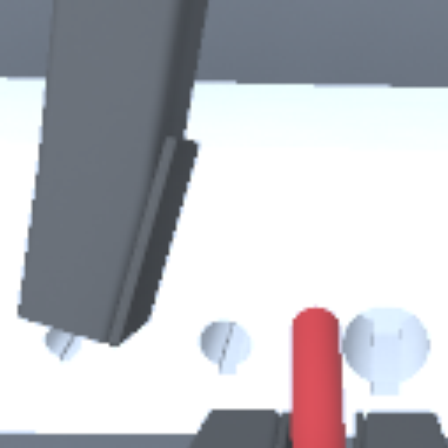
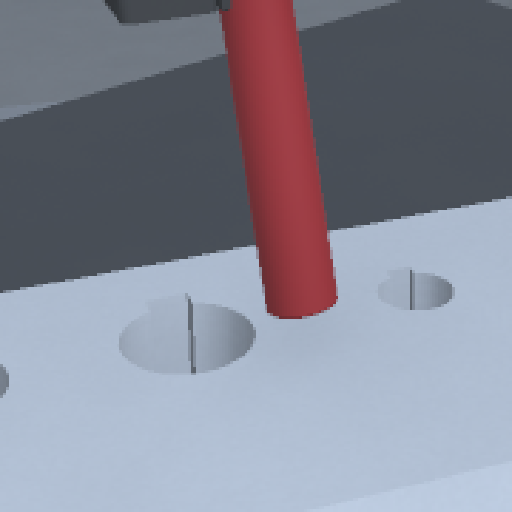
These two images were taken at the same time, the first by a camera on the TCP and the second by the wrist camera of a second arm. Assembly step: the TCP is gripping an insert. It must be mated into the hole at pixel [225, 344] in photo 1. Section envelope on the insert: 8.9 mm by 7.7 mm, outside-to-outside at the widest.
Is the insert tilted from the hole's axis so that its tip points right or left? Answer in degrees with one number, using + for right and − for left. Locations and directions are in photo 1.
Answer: -6.3

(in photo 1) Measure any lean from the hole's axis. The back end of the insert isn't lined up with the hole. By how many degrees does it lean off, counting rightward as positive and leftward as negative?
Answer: +6.3°

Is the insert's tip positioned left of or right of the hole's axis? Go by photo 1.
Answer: right

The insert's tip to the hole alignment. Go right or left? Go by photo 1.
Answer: left

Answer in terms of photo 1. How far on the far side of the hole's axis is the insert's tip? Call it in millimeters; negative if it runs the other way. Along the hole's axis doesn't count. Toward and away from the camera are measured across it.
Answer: -9

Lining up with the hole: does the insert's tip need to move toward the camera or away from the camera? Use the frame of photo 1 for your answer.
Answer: away

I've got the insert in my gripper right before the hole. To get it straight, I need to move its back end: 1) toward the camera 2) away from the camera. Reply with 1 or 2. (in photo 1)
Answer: 1

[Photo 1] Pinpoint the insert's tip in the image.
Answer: [315, 326]

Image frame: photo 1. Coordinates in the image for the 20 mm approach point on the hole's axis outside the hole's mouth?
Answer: [208, 400]

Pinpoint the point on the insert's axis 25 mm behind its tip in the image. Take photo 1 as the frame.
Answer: [317, 425]

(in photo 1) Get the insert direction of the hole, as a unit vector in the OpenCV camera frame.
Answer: [-0.03, -0.49, 0.87]

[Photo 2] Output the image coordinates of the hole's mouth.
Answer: [415, 291]

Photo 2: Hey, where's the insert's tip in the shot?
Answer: [302, 305]

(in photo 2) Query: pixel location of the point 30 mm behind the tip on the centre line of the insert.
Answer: [259, 26]

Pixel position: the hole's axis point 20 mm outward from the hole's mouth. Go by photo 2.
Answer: [413, 123]

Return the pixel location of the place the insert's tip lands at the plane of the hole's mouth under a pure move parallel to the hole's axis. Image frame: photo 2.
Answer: [303, 341]

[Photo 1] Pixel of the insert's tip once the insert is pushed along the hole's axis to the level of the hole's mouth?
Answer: [317, 315]

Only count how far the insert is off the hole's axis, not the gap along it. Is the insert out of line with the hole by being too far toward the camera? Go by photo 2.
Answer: Yes

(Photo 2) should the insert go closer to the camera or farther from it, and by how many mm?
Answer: farther from the camera, 10 mm
